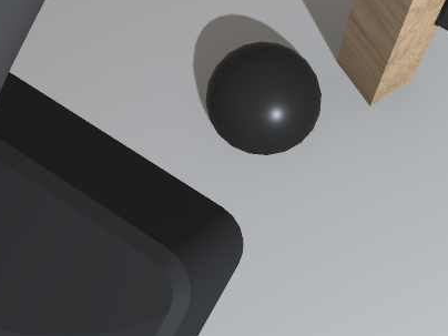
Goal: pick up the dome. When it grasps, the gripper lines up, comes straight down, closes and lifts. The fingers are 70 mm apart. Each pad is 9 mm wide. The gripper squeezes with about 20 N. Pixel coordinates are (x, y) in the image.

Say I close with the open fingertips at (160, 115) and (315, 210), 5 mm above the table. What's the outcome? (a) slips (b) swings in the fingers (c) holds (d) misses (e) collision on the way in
d
